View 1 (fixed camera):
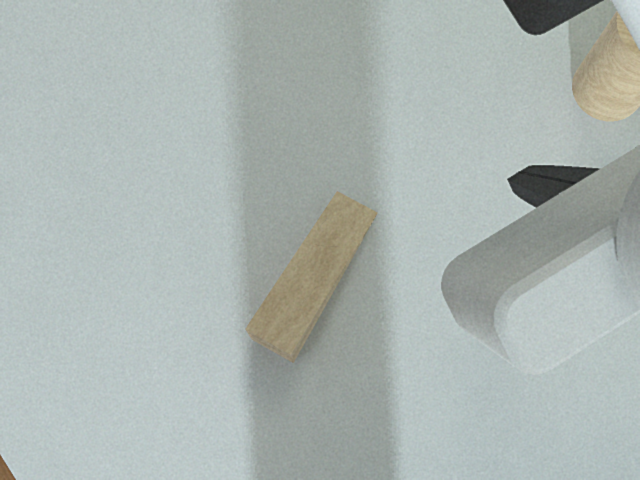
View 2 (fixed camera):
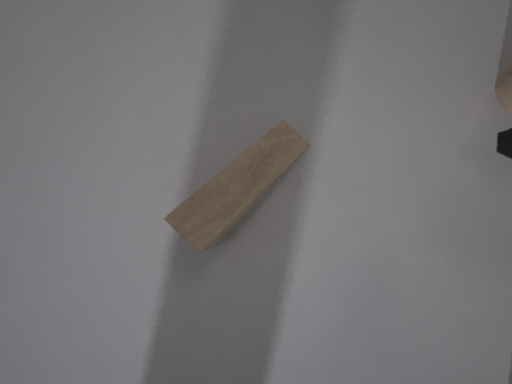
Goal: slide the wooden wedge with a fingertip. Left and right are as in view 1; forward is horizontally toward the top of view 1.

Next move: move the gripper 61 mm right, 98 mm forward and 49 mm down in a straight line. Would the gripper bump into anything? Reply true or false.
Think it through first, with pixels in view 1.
Path of the gripper's tip: [520, 178] to [603, 31]
Height above the table: 96 mm to 47 mm
After 100 mm, a finger hits the cylinder at [626, 44].
Answer: true
